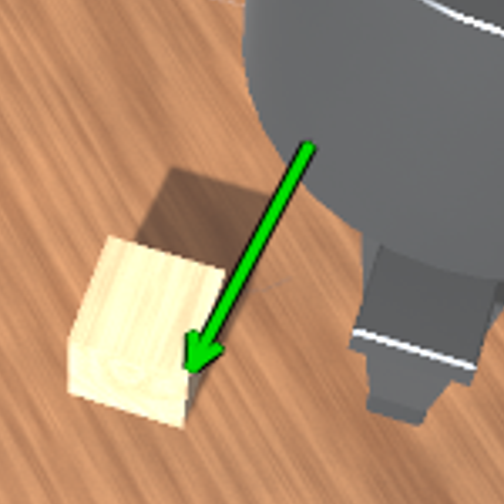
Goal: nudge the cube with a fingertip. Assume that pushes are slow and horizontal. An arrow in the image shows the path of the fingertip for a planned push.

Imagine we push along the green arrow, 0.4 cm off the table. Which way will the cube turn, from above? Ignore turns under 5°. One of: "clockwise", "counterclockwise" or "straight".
clockwise
